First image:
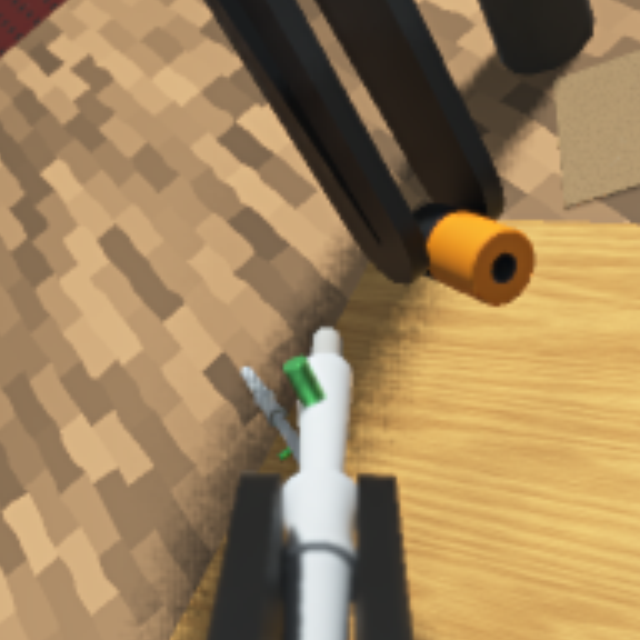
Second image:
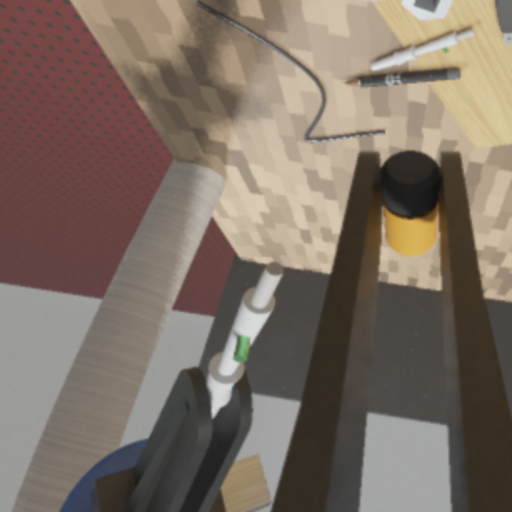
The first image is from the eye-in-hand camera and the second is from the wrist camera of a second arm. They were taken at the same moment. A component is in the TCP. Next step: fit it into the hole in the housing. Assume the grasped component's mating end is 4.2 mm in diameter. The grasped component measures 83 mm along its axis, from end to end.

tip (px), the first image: x=327, y=340
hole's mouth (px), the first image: x=504, y=268
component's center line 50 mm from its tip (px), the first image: x=320, y=522
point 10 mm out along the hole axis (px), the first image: x=541, y=283
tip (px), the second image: x=274, y=268
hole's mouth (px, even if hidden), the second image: x=411, y=235
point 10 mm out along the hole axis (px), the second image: x=411, y=258
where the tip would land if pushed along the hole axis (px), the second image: x=273, y=266
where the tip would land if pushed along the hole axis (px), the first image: x=324, y=338
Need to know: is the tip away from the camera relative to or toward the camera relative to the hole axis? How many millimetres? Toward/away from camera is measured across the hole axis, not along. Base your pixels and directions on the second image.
toward, 1.2 mm
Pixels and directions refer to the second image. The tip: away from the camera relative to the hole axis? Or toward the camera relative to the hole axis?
toward
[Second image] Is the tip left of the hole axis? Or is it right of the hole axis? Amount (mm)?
left, 32.5 mm
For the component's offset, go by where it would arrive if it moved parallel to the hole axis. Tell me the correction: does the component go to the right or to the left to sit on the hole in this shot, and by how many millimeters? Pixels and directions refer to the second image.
To the right, 32.5 millimeters
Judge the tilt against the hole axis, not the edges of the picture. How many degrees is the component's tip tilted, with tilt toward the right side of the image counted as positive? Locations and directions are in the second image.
27°
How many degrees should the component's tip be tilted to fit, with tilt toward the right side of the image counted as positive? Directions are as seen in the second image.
-27°
